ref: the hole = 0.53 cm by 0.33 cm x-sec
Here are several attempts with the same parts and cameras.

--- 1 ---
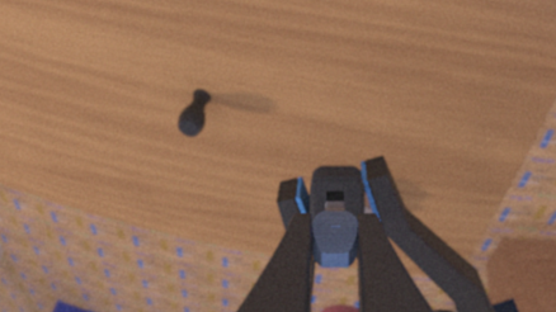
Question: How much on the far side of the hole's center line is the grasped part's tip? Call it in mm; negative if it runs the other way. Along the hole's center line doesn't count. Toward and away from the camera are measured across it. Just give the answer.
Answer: 0

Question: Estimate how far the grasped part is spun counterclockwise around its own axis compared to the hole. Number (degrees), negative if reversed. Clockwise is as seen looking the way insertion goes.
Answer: 0.0

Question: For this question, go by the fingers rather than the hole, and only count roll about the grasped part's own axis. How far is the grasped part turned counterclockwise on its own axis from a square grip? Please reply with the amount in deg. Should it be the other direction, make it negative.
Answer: 0.0

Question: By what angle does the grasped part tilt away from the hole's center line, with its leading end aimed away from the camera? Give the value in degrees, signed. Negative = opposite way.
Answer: 0.0

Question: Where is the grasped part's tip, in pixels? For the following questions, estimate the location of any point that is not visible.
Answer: [335, 206]

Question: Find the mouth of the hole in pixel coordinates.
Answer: [335, 195]

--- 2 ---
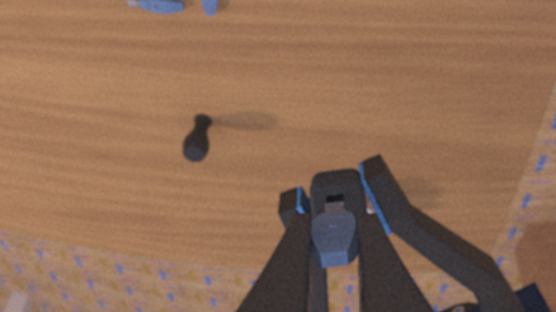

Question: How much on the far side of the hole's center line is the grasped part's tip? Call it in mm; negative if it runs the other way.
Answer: 0

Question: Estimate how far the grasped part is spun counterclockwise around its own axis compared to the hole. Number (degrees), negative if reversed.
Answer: 0.0

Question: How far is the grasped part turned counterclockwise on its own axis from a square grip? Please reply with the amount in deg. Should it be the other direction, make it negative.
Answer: 7.4

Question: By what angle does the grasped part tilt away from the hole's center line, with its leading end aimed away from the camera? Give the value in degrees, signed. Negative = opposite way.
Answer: -0.3

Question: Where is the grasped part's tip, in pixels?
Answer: [335, 207]

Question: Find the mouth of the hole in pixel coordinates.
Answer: [335, 200]

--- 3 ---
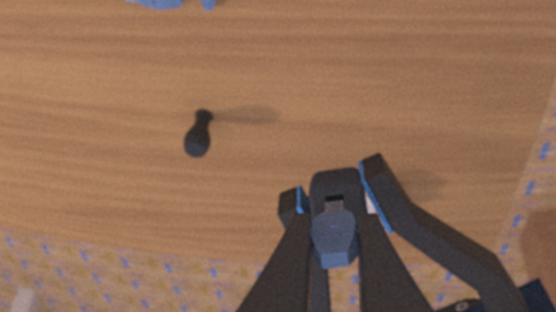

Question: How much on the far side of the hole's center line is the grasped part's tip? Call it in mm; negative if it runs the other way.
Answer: 0

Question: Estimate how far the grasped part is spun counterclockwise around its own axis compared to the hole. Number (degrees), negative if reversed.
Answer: 0.0

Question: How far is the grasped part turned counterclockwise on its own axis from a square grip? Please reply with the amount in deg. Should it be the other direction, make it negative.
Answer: 8.3

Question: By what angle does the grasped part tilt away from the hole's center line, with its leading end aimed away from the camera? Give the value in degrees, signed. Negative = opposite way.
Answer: 0.1

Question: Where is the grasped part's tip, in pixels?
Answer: [334, 206]

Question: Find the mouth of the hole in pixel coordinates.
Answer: [334, 200]
